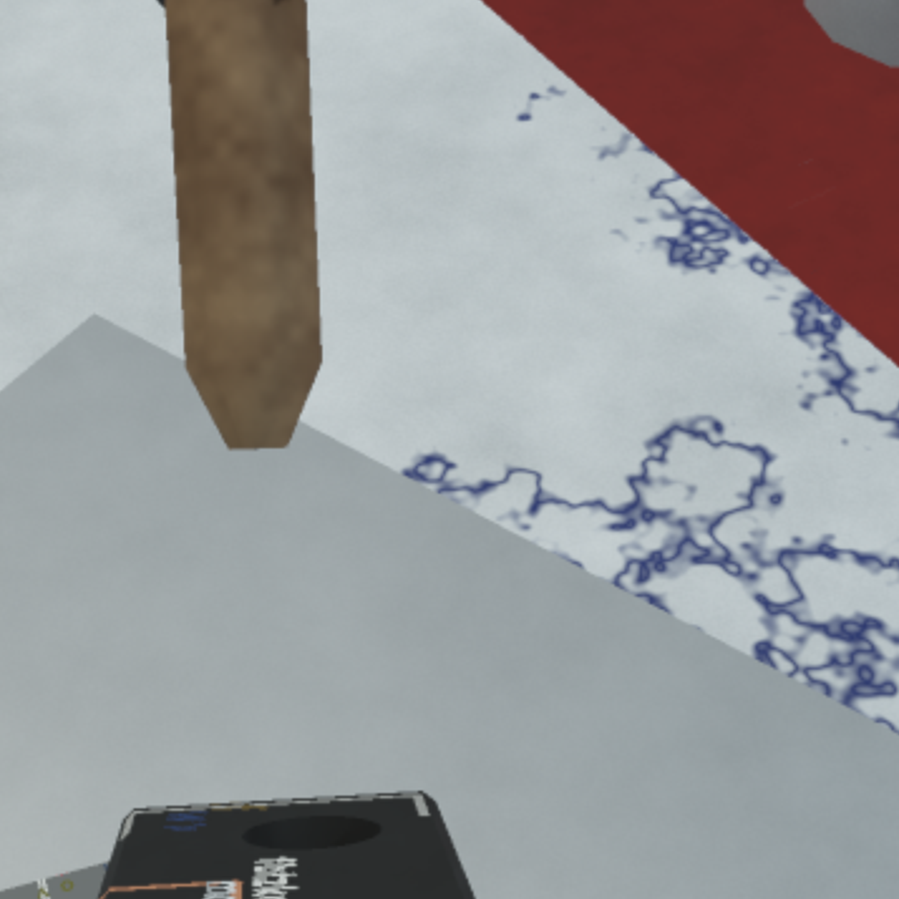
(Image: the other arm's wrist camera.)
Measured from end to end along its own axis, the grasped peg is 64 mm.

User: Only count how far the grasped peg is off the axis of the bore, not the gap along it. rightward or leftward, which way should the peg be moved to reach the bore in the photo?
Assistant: rightward

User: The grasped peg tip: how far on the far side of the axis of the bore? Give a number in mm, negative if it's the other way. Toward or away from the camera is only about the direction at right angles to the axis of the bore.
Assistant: -1.5

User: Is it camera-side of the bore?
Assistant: Yes.
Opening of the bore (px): (312, 832)
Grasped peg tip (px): (258, 448)
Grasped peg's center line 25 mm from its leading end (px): (238, 64)
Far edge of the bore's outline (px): (310, 816)
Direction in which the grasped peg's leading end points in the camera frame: [0.05, 0.98, 0.17]
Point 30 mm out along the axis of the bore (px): (287, 407)
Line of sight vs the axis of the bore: 76.5 deg
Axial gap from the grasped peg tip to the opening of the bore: 27.4 mm
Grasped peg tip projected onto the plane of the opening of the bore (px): (281, 838)
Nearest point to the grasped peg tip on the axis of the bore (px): (289, 446)
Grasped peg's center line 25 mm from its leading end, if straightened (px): (234, 61)
